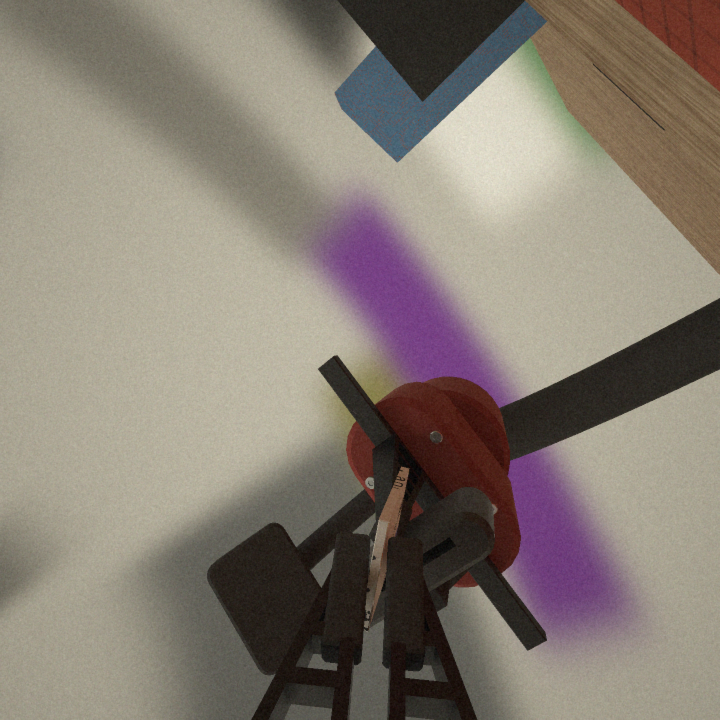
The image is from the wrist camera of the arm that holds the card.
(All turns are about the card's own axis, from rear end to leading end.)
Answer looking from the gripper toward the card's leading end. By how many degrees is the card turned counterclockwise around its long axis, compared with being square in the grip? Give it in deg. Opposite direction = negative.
-7

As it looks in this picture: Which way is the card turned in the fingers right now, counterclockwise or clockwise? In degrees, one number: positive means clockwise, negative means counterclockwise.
7

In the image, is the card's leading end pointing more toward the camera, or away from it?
Away

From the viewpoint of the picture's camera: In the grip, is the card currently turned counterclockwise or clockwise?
Clockwise
